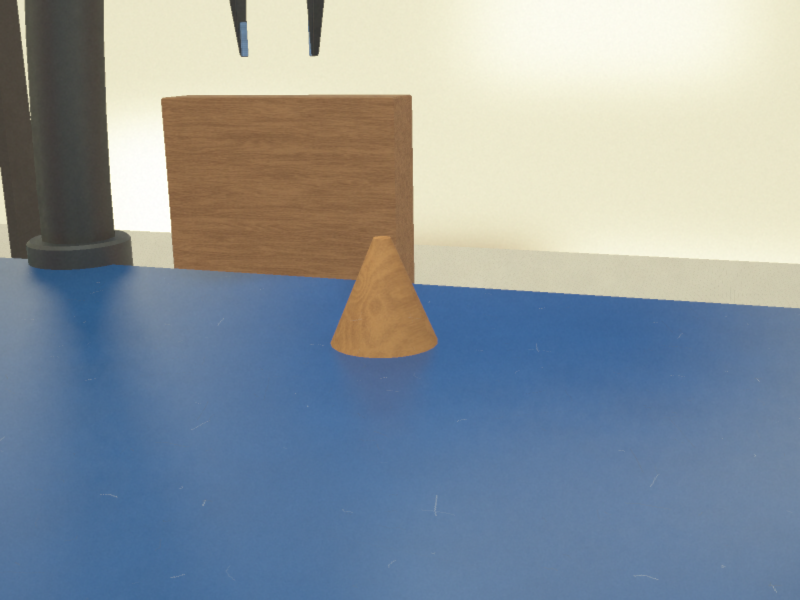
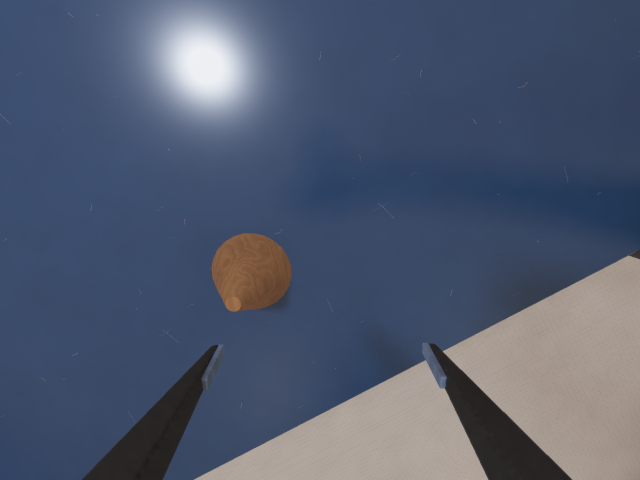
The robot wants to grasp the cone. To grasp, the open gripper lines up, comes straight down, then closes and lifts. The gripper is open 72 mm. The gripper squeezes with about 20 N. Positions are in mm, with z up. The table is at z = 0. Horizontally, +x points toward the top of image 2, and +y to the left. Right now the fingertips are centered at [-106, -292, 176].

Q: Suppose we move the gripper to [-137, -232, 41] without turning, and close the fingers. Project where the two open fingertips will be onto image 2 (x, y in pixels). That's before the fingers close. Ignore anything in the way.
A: [193, 290] and [289, 289]

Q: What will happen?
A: It's held firmly, and lifts cleanly.

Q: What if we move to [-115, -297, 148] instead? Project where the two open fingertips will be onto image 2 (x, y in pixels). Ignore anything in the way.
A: [253, 333] and [415, 332]

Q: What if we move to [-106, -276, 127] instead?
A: [218, 297] and [363, 296]

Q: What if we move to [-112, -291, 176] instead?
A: [222, 361] and [417, 360]

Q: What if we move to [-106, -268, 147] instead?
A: [188, 314] and [350, 312]
